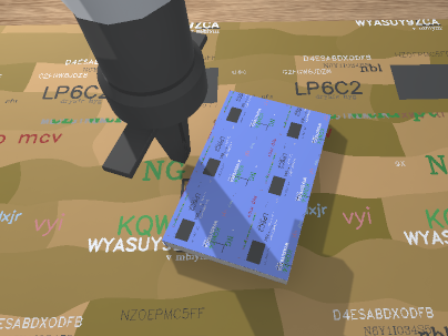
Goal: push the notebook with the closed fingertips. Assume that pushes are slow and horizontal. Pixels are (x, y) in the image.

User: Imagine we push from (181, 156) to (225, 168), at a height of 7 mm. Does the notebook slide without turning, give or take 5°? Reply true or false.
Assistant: true
